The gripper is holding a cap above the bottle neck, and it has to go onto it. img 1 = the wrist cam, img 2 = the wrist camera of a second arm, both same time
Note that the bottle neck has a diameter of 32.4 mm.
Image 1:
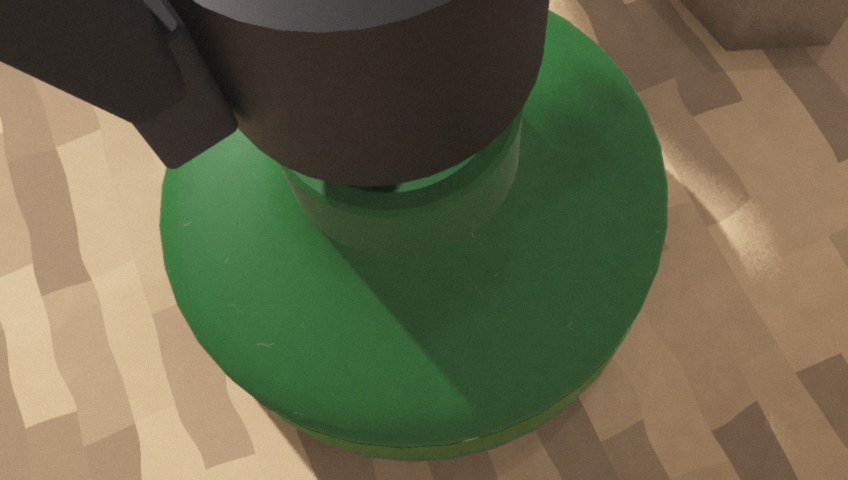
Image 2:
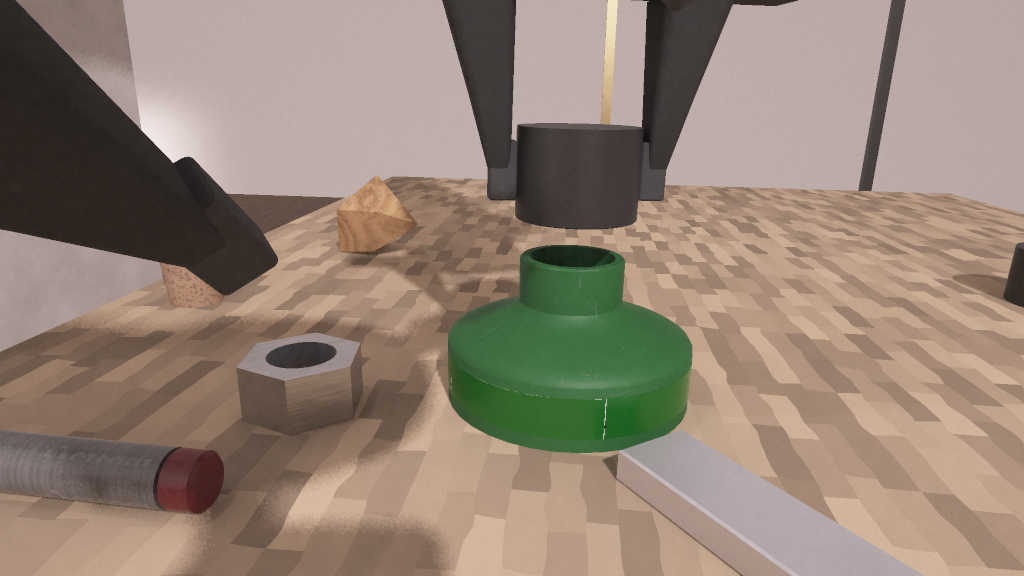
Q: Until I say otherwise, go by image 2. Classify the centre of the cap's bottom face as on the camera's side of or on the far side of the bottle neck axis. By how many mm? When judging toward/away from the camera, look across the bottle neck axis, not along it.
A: camera's side, 0.2 mm
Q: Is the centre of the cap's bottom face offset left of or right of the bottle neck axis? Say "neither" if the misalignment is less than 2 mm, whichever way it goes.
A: neither
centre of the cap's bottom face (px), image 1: [377, 36]
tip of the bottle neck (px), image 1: [391, 94]
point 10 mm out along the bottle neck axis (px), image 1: [382, 48]
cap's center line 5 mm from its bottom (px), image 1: [371, 8]
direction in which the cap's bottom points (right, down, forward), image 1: [0.07, 0.37, 0.93]
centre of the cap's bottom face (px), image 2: [575, 217]
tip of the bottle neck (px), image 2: [572, 256]
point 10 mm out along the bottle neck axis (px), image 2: [573, 224]
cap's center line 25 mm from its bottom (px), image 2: [579, 132]
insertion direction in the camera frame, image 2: [-0.02, 0.96, 0.29]
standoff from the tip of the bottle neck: 12.1 mm
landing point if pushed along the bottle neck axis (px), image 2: [573, 256]
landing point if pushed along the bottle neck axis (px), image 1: [388, 94]
